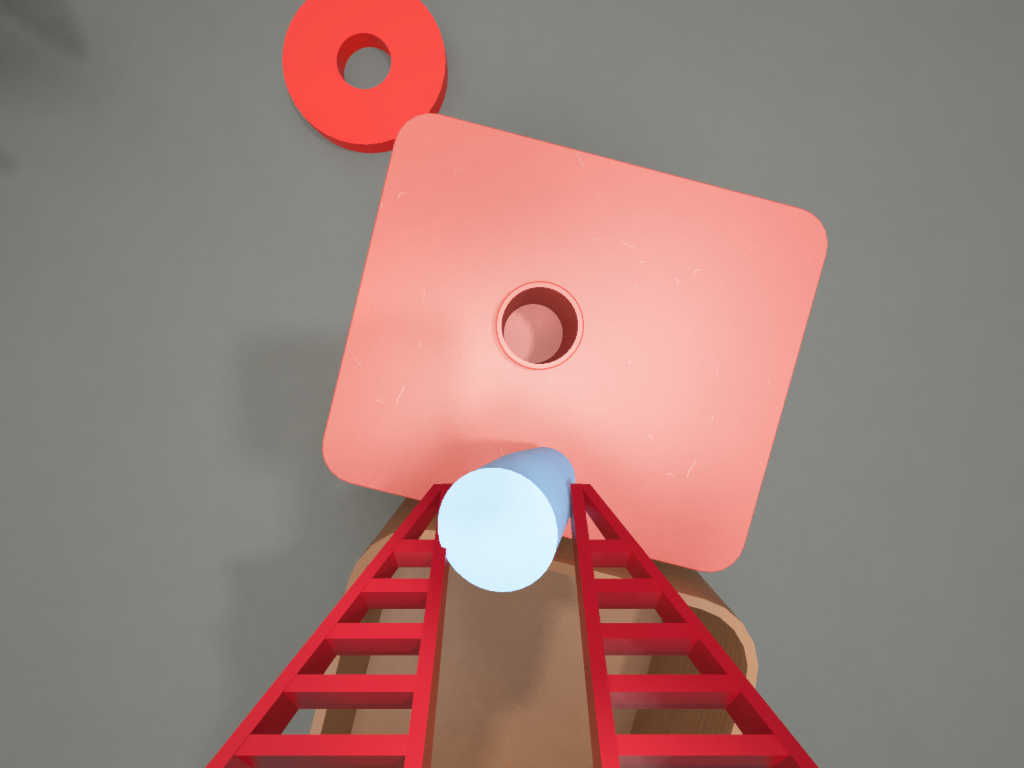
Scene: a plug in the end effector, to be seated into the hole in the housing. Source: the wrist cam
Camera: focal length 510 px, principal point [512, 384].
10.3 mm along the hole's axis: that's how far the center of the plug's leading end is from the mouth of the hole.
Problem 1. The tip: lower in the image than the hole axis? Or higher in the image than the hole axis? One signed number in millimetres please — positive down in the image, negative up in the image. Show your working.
Tip at [544, 478], hole at [539, 325]
Gap along the axis ≈ 10.3 mm
Pushed straight in, it lands at [541, 468]
Its miss has a component of 142.8 px down in the image
Scale that way ≈ 4.12 px/mm
Offset = 142.8 / 4.12 = 34.7 mm
Answer: 34.7
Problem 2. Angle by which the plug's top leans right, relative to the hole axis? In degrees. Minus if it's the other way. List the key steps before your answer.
Tip at [544, 478]
30 mm back along its center line: [508, 516]
If it were straight, that would be at [555, 520]
The difference has a component of 46.6 px left
At about 6.04 px/mm, that's 46.6 / 6.04 = 7.7 mm
Its top leans asin(7.7 / 30) = 15° that way, so its tip points right
Answer: -15
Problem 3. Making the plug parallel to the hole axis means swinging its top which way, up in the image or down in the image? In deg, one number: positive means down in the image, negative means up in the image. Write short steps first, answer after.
Tip at [544, 478]
30 mm back along its center line: [508, 516]
If it were straight, that would be at [555, 520]
The difference has a component of 2.3 px up in the image
At about 5.96 px/mm, that's 2.3 / 5.96 = 0.4 mm
Its top leans asin(0.4 / 30) = 1° that way, so its tip points down in the image
Answer: 1
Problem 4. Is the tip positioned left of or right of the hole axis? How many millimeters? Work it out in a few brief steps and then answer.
Tip at [544, 478], hole at [539, 325]
Gap along the axis ≈ 10.3 mm
Pushed straight in, it lands at [541, 468]
Its miss has a component of 2.1 px right
Scale that way ≈ 4.13 px/mm
Offset = 2.1 / 4.13 = 0.5 mm
Answer: 0.5 mm right
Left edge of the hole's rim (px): [501, 325]
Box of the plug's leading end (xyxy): [514, 447, 575, 509]
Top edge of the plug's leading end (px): [544, 446]
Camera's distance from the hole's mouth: 12.4 cm
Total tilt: 15 degrees
